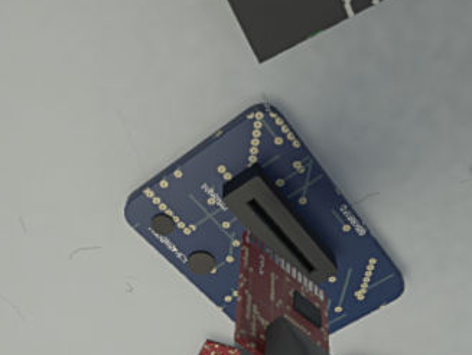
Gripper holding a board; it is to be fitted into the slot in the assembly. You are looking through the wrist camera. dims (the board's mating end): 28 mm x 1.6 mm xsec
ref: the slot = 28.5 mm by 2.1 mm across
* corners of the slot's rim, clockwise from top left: (247, 203), (253, 199), (316, 270), (309, 273)
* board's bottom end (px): (286, 264)
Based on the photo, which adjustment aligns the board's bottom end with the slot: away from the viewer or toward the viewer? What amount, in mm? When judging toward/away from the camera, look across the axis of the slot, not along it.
away, 2.1 mm
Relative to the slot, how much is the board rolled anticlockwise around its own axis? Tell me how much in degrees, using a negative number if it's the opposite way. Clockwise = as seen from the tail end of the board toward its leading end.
+9
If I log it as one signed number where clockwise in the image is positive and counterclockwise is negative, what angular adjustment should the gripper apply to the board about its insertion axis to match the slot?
9°
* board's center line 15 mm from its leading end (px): (285, 304)
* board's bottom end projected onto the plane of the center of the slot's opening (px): (283, 231)
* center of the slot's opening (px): (283, 238)
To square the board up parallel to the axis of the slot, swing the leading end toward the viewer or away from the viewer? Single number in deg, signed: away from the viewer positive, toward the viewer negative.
0
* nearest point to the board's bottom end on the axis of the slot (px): (286, 271)
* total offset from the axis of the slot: 2.1 mm
